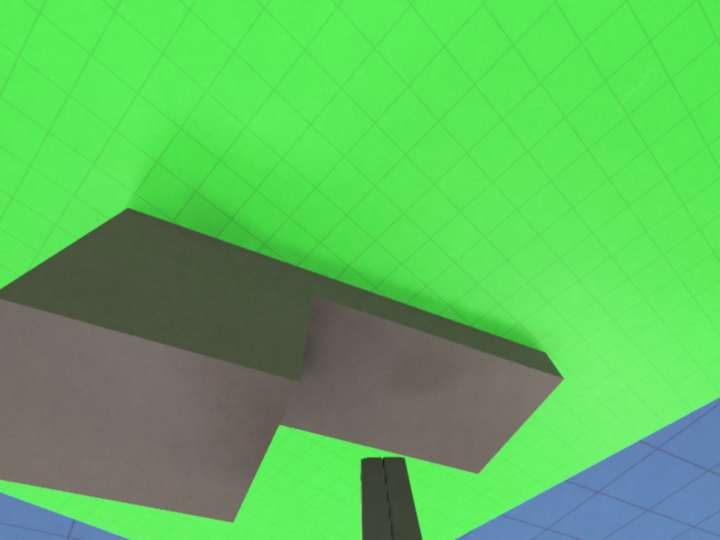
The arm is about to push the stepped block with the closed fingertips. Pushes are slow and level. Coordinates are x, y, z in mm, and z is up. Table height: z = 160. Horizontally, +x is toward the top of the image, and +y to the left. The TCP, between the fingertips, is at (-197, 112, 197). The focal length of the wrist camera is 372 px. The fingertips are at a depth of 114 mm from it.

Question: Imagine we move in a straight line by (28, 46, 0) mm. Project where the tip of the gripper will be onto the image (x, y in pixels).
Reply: (214, 404)

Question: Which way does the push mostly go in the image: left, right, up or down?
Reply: left

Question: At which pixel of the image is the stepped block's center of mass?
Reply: (263, 370)

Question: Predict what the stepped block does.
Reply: It slides along with almost no turn.
